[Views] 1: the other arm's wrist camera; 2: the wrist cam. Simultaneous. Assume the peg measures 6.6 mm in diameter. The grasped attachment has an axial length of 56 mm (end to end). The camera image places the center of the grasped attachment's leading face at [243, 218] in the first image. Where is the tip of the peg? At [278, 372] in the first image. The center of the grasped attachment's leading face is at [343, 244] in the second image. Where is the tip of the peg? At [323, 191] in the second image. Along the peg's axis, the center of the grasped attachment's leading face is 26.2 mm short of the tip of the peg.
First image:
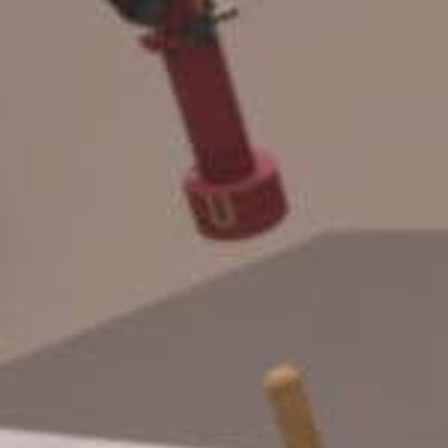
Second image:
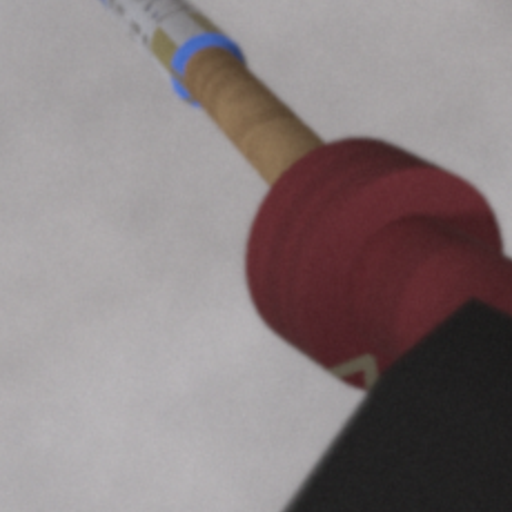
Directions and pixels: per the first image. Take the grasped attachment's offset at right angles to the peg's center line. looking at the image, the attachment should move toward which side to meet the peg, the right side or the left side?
the left side
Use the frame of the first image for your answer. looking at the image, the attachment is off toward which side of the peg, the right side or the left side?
the right side
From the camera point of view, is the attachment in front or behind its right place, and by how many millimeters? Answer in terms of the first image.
Behind, 6.0 mm
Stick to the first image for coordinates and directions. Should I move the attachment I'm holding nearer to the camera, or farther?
I should move it nearer.
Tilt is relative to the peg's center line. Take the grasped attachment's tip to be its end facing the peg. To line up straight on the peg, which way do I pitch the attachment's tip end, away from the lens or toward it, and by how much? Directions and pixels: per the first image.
Toward the lens, 15°
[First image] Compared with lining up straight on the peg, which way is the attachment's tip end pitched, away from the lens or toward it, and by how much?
Away from the lens, 15°
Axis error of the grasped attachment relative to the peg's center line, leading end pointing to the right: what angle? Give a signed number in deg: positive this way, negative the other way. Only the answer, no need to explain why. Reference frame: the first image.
-1
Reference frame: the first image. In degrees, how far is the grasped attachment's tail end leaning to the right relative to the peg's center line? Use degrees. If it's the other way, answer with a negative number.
+1
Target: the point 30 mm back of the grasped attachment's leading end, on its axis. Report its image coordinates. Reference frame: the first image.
[191, 50]
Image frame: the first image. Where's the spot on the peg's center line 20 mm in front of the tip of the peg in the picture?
[242, 264]
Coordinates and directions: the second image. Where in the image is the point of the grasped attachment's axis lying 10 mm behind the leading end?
[415, 287]
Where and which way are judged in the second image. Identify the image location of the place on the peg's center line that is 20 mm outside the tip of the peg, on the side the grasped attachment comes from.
[389, 261]
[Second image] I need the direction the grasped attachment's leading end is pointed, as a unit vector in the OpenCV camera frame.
[-0.56, -0.24, 0.79]
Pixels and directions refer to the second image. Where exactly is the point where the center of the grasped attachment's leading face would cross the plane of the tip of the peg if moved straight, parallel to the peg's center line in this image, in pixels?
[262, 154]
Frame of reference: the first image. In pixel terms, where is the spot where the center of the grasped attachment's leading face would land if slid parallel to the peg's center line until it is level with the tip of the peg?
[289, 358]
